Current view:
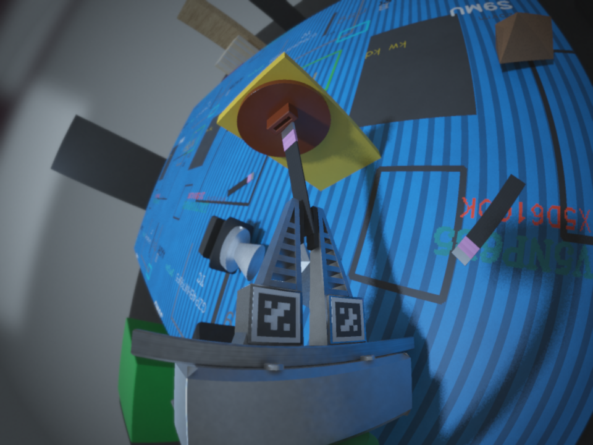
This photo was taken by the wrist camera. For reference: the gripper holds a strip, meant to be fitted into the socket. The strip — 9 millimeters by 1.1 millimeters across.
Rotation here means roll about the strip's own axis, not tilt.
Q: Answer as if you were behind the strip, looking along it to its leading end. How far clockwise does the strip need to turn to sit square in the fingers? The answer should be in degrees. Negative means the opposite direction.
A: -1
